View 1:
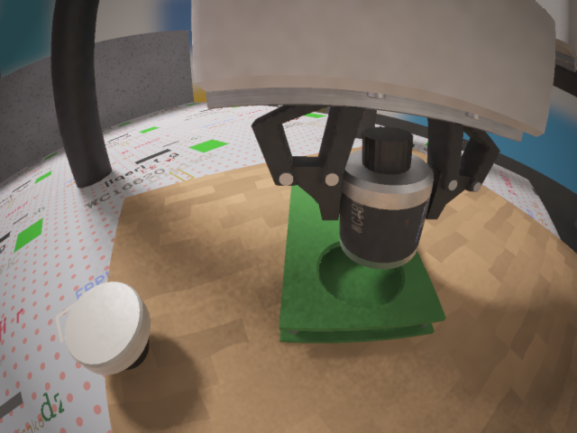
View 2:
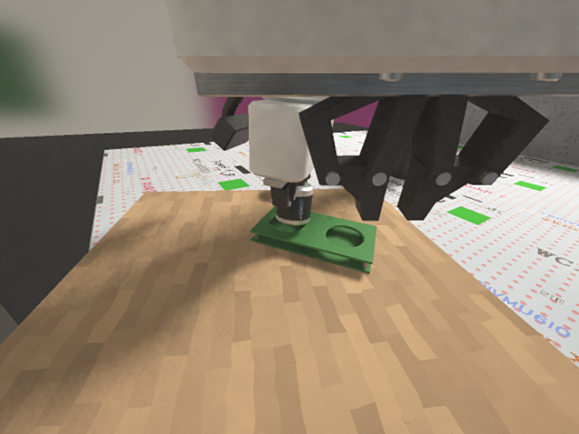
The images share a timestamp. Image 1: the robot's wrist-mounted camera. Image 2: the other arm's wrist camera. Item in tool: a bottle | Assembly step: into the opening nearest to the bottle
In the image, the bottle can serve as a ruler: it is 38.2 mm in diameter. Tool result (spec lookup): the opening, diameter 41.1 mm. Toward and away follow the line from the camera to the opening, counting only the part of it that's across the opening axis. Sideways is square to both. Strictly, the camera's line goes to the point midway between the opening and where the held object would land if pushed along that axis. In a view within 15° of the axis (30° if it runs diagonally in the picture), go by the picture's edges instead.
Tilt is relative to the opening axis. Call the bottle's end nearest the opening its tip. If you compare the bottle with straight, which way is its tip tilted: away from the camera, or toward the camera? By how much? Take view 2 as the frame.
Toward the camera, 8 degrees
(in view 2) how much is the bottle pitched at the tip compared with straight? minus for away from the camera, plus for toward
+8°
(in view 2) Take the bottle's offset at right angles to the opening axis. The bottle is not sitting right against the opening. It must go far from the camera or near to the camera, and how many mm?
Far from the camera, by 11 mm.
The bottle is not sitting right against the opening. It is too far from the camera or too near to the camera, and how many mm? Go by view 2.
Too near to the camera, by 11 mm.
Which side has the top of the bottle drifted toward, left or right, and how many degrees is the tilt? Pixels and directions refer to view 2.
Right, 2°
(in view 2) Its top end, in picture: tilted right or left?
right
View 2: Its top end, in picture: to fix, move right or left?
left
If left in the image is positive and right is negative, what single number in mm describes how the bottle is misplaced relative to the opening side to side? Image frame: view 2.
-6 mm
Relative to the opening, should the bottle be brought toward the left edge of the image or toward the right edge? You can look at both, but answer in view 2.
It should be brought toward the left edge.
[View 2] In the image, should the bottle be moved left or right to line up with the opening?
Left
